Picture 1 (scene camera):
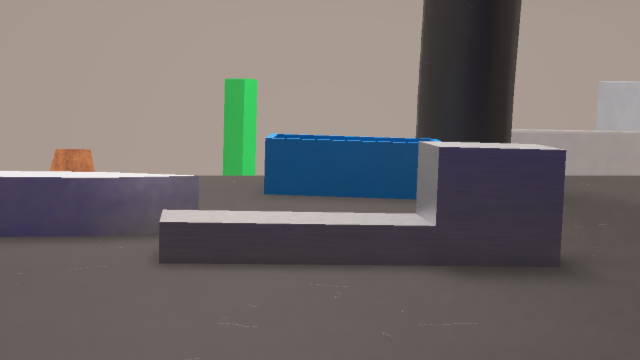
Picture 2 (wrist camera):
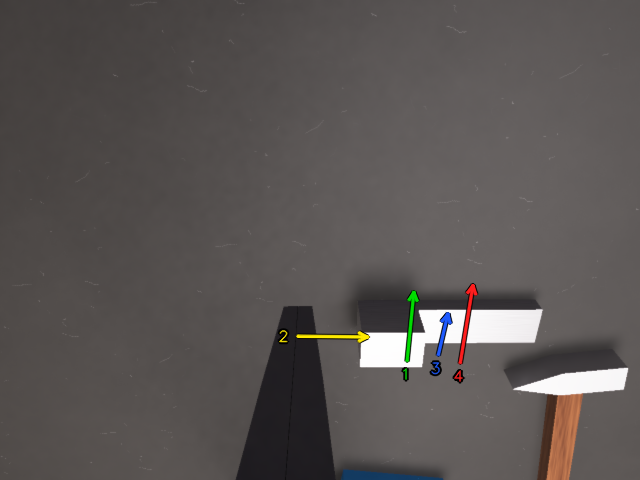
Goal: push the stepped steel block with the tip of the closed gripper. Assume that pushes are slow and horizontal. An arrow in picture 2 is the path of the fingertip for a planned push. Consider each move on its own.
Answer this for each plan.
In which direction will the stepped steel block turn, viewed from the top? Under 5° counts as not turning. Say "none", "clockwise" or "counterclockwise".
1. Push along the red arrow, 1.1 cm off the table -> counterclockwise
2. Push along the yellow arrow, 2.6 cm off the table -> none
